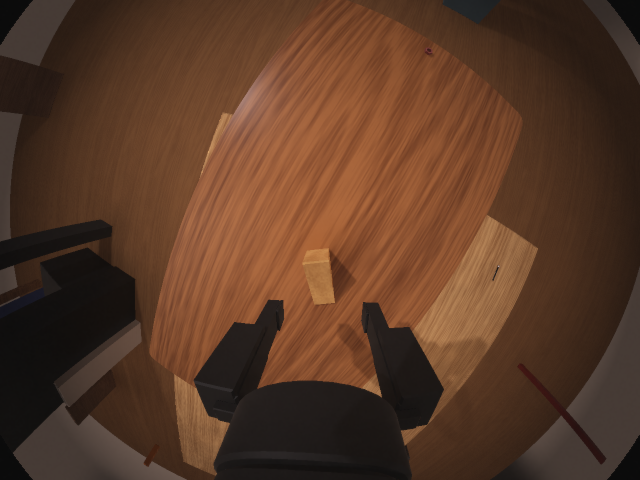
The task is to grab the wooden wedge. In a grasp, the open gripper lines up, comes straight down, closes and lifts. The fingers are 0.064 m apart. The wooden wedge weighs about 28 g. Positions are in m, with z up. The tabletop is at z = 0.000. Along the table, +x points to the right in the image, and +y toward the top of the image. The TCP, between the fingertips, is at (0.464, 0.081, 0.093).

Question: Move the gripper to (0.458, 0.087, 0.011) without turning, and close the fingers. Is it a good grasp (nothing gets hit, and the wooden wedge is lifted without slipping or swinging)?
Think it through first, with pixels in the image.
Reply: Open fingertips: (291, 270) and (347, 272)
Their height above the table: 0.011 m
Way in: clear.
The fingers overlap it by 0.031 m from their tips.
Width at the pads: 0.027 m
Once gripped, the pads press on it head-on.
Weight: about 28 g
Center of mass: (319, 273), 0.001 m horizontally from the middle of where it's gripped
The pads can hold that.
Answer: Yes.
